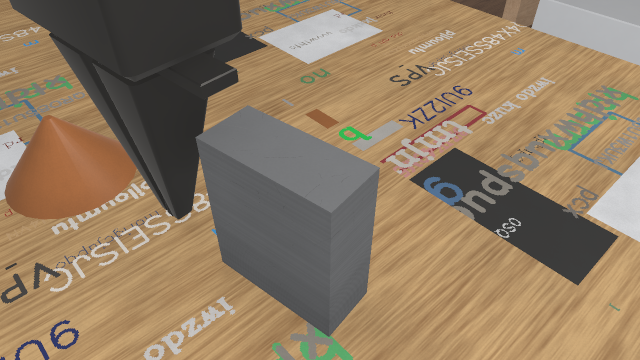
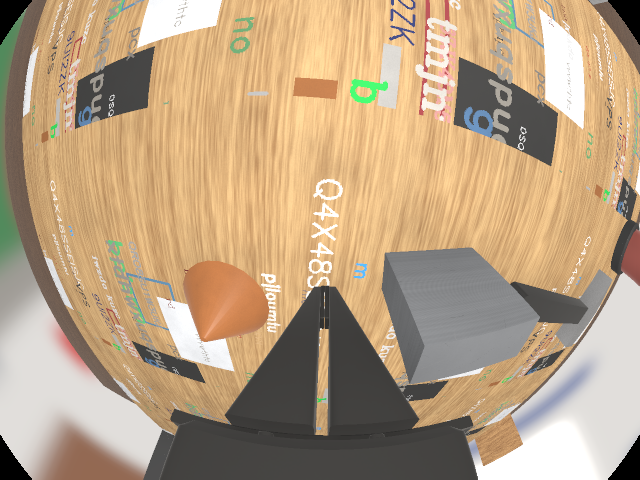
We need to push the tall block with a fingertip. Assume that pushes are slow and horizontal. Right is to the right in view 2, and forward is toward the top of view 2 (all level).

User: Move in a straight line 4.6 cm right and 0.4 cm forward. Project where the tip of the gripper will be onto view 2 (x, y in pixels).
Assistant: (392, 285)

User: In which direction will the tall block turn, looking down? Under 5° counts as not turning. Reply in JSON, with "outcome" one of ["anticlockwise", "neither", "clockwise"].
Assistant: {"outcome": "neither"}

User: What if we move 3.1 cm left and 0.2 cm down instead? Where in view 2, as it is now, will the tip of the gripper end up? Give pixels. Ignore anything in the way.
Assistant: (279, 287)

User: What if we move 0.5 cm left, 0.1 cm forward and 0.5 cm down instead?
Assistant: (318, 285)

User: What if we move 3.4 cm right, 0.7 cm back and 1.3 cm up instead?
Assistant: (376, 310)

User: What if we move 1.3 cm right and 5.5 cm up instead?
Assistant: (349, 355)

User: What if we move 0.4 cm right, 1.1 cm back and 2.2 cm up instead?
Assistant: (330, 325)
